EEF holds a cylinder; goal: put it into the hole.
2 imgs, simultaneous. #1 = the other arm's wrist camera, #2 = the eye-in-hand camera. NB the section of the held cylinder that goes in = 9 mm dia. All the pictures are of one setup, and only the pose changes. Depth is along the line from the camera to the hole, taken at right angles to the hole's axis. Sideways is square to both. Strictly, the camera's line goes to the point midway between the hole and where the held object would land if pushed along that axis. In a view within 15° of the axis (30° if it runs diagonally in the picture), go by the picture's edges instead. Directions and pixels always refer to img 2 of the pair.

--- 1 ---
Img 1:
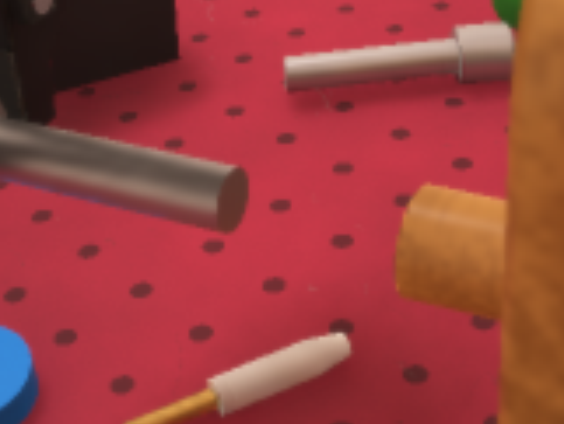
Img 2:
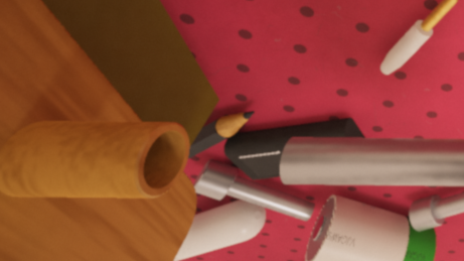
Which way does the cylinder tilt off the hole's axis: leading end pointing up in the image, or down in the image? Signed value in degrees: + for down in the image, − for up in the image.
0
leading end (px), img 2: [290, 160]

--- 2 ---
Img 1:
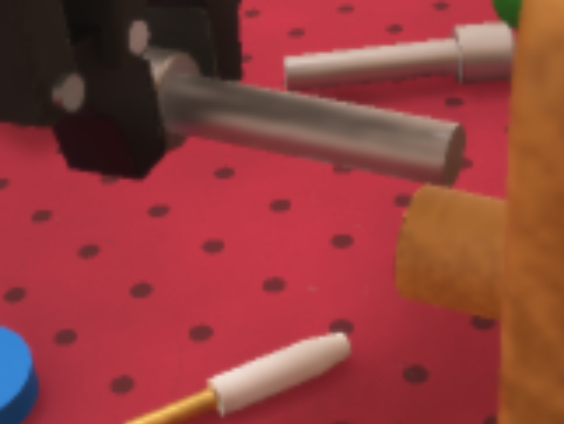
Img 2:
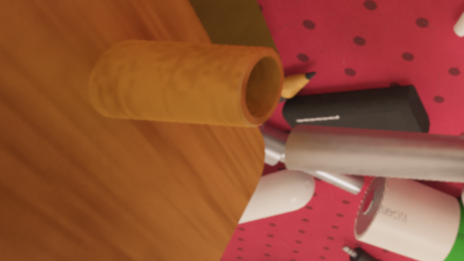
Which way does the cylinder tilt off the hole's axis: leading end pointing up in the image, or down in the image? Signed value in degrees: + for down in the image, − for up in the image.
0
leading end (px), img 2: [295, 146]

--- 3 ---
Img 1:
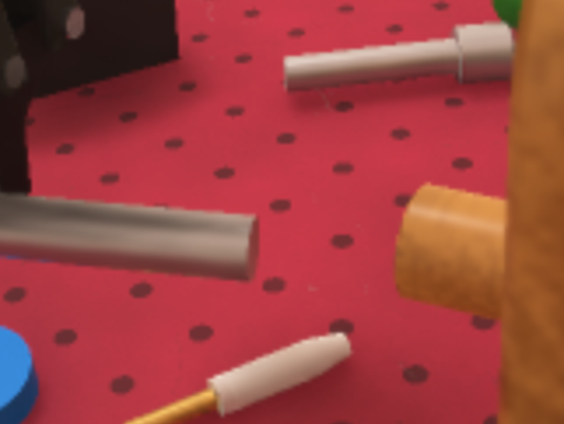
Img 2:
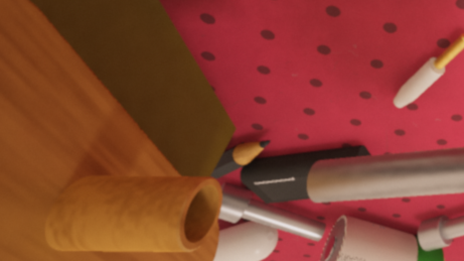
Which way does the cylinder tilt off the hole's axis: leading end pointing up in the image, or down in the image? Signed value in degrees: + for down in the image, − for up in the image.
4
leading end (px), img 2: [319, 181]

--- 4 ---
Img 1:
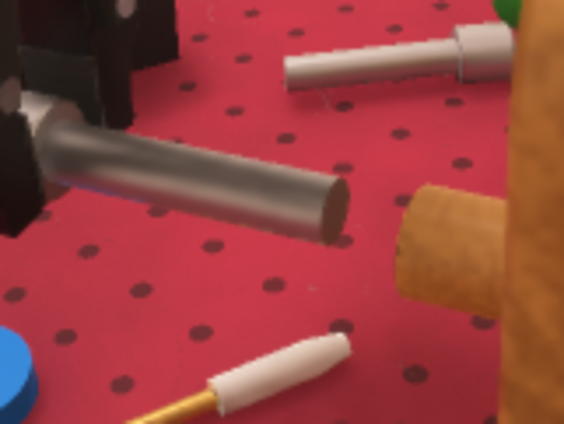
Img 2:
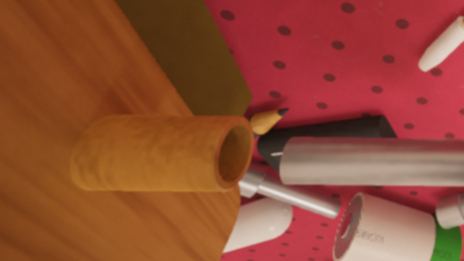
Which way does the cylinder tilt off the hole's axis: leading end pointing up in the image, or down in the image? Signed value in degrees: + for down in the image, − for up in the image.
0
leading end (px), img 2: [290, 160]

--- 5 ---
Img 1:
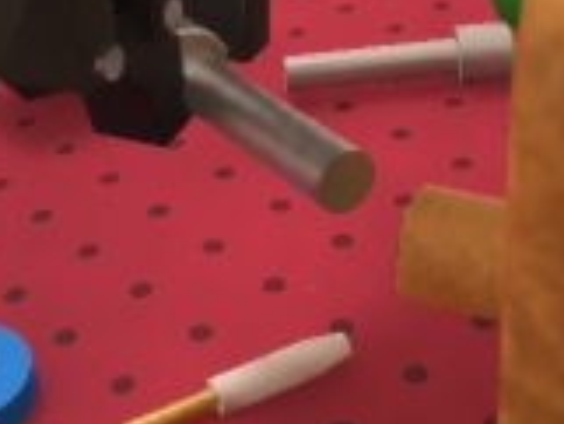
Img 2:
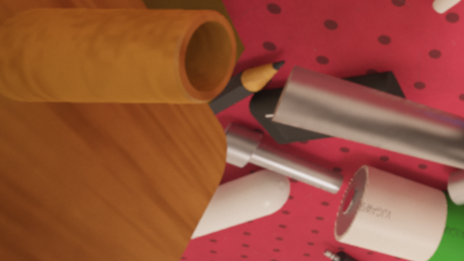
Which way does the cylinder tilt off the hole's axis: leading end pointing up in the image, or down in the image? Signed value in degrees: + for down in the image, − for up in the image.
-17
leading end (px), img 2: [283, 92]

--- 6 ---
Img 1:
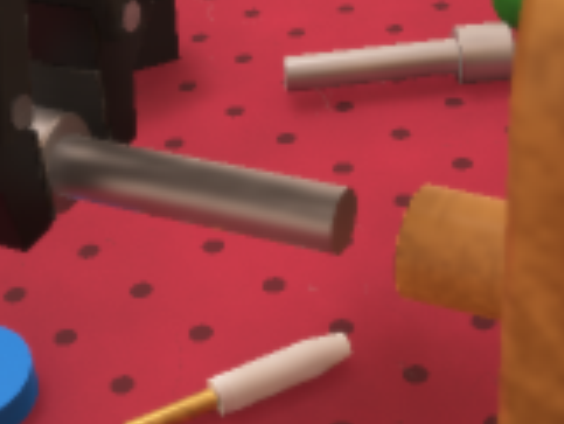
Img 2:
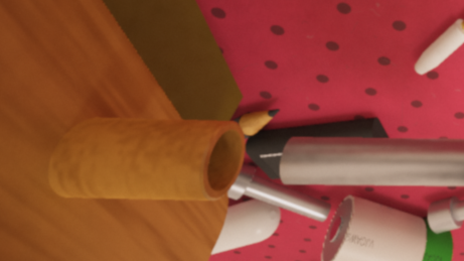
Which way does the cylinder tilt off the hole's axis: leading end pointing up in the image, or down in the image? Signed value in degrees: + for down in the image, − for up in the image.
1
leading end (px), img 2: [290, 160]
